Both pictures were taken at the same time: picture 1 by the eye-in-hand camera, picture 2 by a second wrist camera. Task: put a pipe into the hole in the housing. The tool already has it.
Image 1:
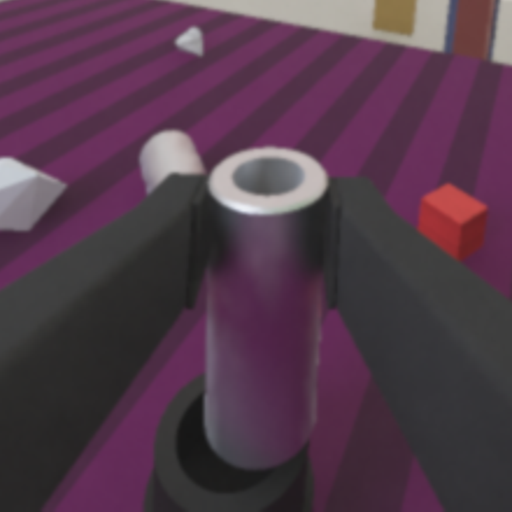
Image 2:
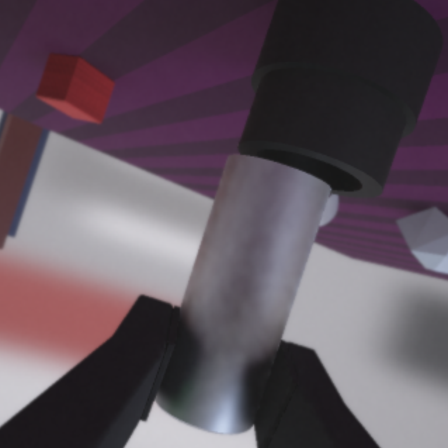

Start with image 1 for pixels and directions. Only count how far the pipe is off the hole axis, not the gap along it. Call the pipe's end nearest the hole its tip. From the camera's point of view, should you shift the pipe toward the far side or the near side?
The near side
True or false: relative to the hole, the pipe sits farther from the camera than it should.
True
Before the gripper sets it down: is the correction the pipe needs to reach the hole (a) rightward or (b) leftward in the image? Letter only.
b
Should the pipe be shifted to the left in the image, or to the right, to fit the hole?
It should be shifted to the left.
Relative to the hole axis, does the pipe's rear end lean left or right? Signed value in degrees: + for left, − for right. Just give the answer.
1.2
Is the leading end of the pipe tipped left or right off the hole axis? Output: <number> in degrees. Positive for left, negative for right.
-1.2
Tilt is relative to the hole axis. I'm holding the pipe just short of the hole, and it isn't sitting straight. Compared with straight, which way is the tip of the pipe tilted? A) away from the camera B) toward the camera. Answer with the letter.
B
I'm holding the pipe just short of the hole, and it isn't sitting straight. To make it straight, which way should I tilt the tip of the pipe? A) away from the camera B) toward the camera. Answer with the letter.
A
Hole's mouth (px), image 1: (233, 431)
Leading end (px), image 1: (261, 412)
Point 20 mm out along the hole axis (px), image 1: (237, 354)
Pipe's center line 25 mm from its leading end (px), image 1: (264, 313)
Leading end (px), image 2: (278, 174)
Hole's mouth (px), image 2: (308, 171)
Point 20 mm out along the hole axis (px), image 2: (279, 255)
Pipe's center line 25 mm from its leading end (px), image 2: (245, 278)
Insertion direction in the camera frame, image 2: [0.32, -0.95, -0.02]
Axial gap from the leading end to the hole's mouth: 2.4 mm
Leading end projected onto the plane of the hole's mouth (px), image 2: (282, 164)
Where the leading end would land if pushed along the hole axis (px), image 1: (260, 421)
